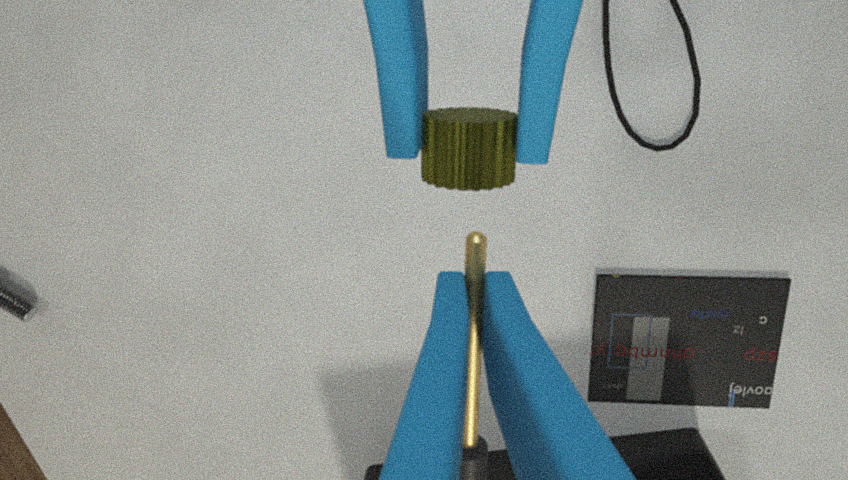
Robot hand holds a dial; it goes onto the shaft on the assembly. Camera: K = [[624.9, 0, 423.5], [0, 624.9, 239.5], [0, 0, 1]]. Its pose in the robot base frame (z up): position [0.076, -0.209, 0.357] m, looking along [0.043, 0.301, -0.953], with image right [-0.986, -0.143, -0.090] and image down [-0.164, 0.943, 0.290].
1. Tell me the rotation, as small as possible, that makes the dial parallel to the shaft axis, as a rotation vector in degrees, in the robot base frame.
[-4, -1, 0]
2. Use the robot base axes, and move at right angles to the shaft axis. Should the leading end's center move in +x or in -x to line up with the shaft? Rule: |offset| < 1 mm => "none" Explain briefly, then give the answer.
Move right ≈ 2.5 mm, along [-0.99, -0.13, -0.01]
Move away from the camera ≈ -3.1 mm, along [0.03, -0.14, -0.99]
x: 2.5 × -0.99 + -3.1 × 0.03 = -2.6 mm
Answer: -x
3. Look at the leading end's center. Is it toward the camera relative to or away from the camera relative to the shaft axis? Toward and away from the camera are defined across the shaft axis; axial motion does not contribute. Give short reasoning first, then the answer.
Leading end at (467, 178), shaft at (476, 233)
Gap along the axis ≈ 12.8 mm
Pushed straight on, it lands at (466, 228)
Its miss has a component of 5.3 px away from the camera
Scale that way ≈ 1.68 px/mm
Offset = 5.3 / 1.68 = 3.2 mm
Answer: away
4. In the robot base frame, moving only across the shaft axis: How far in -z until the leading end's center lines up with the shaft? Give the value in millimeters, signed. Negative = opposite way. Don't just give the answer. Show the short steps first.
Move right ≈ 2.5 mm, along [-0.99, -0.13, -0.01]
Move away from the camera ≈ -3.1 mm, along [0.03, -0.14, -0.99]
z: 2.5 × -0.01 + -3.1 × -0.99 = 3.0 mm
Answer: -3.0
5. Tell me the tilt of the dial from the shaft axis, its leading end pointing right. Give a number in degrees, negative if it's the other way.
0
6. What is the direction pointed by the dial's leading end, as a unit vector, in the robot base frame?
[-0.14, 0.99, -0.06]
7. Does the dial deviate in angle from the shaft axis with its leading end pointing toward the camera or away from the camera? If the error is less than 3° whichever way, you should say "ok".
toward
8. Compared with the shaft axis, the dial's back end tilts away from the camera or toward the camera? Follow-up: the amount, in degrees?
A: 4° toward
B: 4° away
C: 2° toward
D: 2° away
B
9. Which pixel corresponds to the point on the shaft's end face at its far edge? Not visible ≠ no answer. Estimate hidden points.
(476, 231)
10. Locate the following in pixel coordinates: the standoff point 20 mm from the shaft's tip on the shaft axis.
(479, 152)
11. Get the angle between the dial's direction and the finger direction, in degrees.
4°
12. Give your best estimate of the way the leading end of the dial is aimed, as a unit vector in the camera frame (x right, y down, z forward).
[0.00, 0.94, 0.35]
